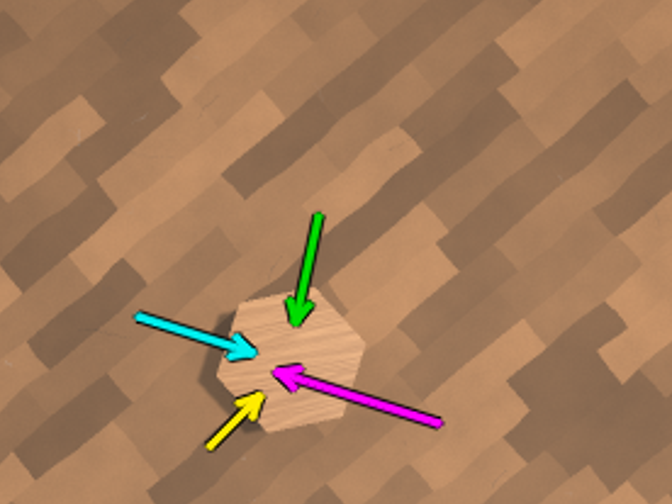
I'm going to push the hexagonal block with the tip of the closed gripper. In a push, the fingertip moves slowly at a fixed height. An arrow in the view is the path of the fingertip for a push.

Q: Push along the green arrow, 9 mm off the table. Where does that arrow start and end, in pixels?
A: From (318, 216) to (295, 321)

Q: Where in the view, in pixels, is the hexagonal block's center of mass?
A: (287, 362)

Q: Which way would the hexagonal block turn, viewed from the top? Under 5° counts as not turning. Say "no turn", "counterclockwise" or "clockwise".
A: no turn
